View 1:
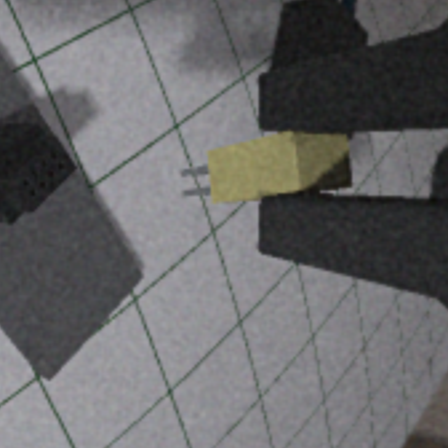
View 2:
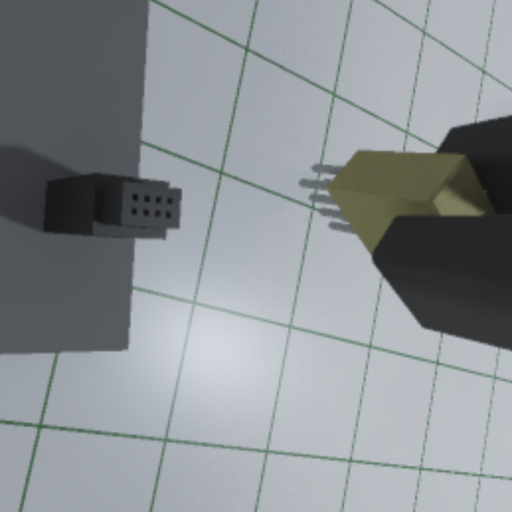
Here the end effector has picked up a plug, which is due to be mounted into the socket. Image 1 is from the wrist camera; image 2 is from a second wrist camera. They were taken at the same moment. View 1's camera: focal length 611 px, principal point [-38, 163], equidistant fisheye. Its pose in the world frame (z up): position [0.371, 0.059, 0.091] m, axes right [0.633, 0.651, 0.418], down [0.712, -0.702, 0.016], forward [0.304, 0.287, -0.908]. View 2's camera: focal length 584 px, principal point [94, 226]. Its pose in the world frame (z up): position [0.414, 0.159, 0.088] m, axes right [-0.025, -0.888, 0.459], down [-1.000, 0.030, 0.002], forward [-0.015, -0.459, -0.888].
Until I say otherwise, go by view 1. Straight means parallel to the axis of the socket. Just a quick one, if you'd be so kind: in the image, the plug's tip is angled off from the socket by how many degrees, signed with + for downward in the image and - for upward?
+9°

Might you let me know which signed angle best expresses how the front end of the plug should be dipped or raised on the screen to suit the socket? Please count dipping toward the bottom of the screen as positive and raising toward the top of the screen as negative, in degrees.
-9°

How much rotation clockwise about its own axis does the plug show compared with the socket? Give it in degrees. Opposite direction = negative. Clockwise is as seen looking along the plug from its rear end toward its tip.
39

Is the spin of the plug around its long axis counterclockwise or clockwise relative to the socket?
clockwise

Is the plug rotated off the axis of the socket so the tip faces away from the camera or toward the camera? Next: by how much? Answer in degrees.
3° away
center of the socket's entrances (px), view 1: [44, 174]
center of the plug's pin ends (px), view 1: [205, 182]
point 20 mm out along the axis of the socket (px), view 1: [113, 178]
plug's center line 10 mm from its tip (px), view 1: [262, 172]
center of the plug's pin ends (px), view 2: [322, 197]
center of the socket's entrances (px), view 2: [152, 206]
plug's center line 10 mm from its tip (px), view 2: [390, 207]
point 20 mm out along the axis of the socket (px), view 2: [223, 202]
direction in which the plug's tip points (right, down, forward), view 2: [-0.39, -0.16, 0.91]
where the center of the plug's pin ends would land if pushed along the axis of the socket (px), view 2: [152, 206]
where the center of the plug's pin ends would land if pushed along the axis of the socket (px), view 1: [44, 173]
